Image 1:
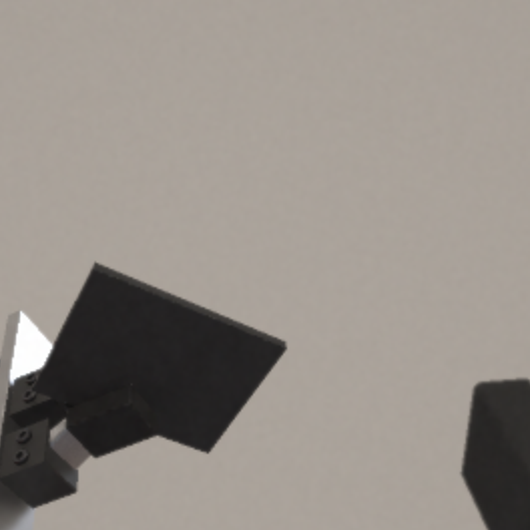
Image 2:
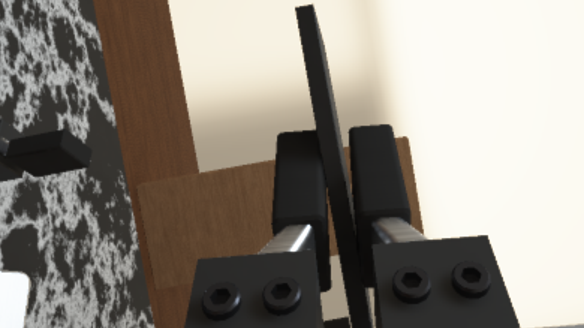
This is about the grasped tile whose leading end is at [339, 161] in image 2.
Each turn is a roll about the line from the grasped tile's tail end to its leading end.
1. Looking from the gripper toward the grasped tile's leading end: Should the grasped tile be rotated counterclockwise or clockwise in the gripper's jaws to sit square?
Clockwise

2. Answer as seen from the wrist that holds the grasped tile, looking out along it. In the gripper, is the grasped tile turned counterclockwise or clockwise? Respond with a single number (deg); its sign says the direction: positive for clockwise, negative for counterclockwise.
-6

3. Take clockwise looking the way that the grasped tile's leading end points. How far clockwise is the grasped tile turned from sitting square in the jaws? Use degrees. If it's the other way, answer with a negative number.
-6

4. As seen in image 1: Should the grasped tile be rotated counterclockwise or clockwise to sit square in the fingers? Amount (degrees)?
Counterclockwise, 6°
